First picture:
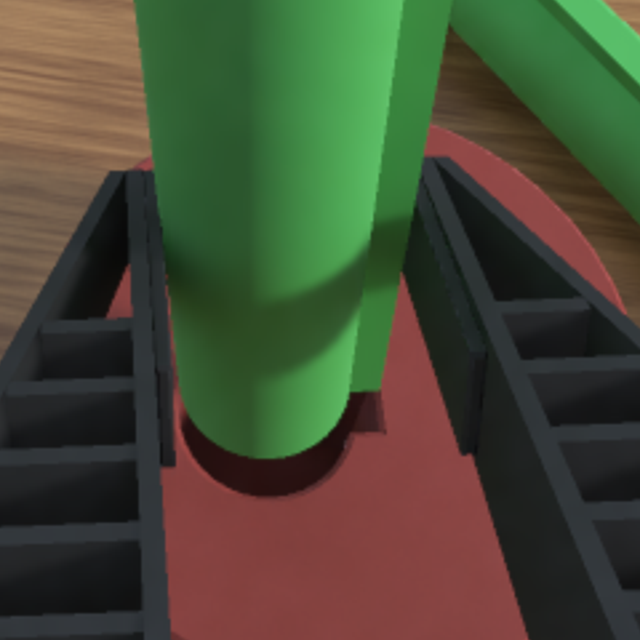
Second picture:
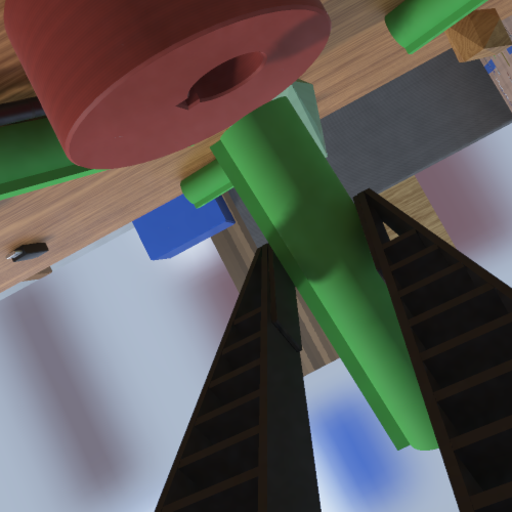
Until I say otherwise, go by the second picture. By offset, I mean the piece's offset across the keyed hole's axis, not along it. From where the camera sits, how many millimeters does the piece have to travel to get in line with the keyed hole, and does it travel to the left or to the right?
0.9 mm, to the left
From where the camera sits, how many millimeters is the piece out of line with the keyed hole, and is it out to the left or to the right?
0.9 mm, to the right
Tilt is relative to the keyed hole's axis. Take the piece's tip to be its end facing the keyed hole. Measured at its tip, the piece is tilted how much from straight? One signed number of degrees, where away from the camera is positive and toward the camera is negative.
-4°
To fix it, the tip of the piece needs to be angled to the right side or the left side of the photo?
It needs to be angled to the right side.
